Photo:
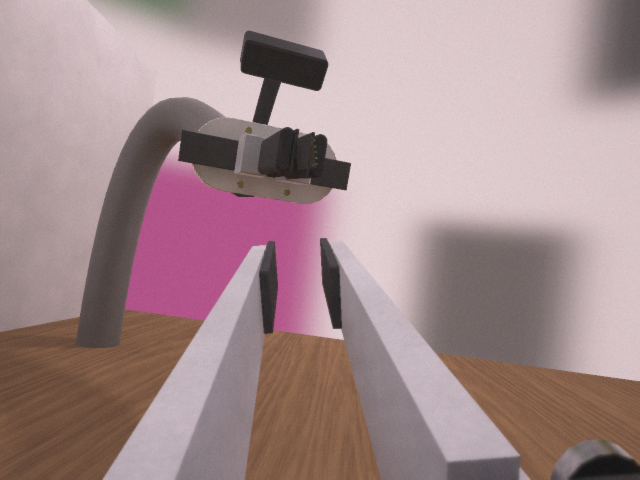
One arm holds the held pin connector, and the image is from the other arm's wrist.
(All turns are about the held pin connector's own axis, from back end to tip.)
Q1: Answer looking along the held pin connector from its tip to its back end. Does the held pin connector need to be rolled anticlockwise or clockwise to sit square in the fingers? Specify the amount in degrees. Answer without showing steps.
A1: clockwise, 15 deg
